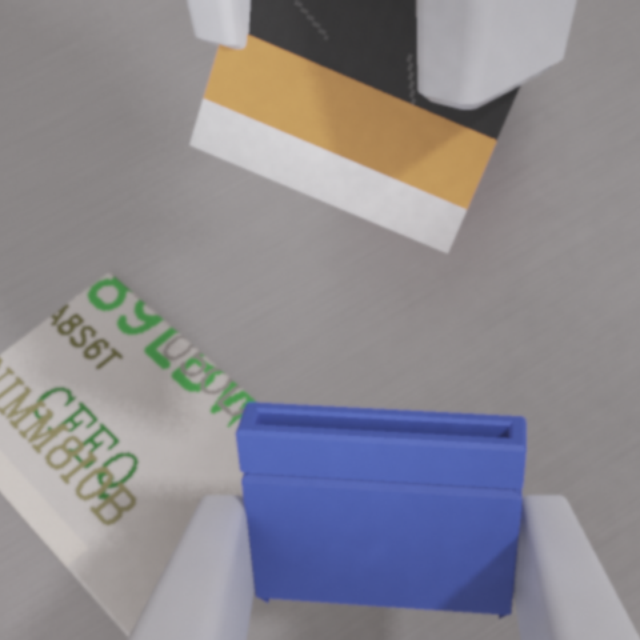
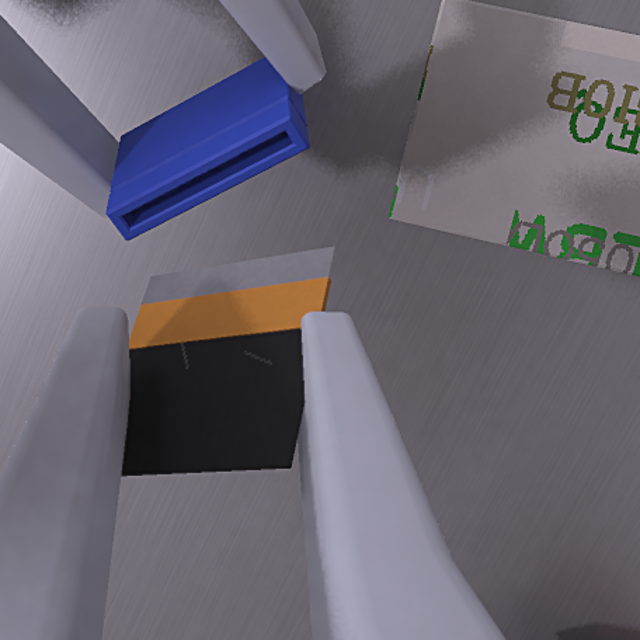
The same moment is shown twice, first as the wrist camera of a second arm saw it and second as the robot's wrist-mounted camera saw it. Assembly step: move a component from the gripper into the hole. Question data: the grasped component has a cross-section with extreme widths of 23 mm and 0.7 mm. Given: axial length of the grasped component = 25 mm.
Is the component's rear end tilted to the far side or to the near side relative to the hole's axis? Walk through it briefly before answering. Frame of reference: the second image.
If it were straight, the component would be seen about 33° from end-on
It's seen about 53° from end-on
Its rear end leans 53 - 33 = 20° to the far side, so its leading end points to the near side
Answer: far side
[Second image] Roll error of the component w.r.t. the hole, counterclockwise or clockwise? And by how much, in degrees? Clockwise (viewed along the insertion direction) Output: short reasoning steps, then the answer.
Across its leading end, its midline runs from [154, 277] to [333, 248]
Matched to the hole, that would run from [158, 281] to [330, 244]
So it's rolled about 4° clockwise
Answer: clockwise, 4 degrees
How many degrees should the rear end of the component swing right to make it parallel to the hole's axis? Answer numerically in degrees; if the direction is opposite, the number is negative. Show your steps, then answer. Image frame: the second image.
Leading end at [239, 264]
20 mm back along its center line: [194, 424]
If it were straight, that would be at [241, 382]
The difference has a component of 45.8 px left
At about 10.62 px/mm, that's 45.8 / 10.62 = 4.3 mm
Its rear end leans asin(4.3 / 20) = 12° that way, so its leading end points right
Answer: 12
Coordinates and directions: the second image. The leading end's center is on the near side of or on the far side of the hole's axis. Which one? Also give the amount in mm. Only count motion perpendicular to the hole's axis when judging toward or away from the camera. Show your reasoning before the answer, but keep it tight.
The second image: leading end at [239, 264], hole at [205, 181]
The first image: leading end at [320, 198], hole at [381, 422]
Let g be the gap along the axis, d the offset away from the second image's camera, and s the offset to the right in the second image
s ≈ 4.1 mm
In the second image it looks 8.7 mm out along the axis: 0.48 g + 0.88 d - 0.03 s = 8.7
In the first image it looks 18.7 mm out along the axis: 0.79 g + 0.48 d + 0.37 s = 18.7
Solving: g = 23.4 mm, d = -2.7 mm
Answer: near side, 2.7 mm
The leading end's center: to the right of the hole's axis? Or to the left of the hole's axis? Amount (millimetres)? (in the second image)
right, 4.1 mm
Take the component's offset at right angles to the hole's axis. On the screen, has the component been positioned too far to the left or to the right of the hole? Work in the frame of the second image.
It has been positioned too far to the right.
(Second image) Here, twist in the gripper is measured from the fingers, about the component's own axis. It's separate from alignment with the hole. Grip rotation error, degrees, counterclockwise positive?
+30°
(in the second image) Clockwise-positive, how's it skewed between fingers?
-30°
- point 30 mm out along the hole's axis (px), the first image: [376, 119]
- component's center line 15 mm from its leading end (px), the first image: [385, 20]
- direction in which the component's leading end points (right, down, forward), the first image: [-0.36, 0.82, 0.44]
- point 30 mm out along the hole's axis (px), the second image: [199, 320]
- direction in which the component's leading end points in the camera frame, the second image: [0.24, -0.75, 0.62]
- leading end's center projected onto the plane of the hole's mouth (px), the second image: [238, 164]
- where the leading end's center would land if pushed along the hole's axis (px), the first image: [331, 420]
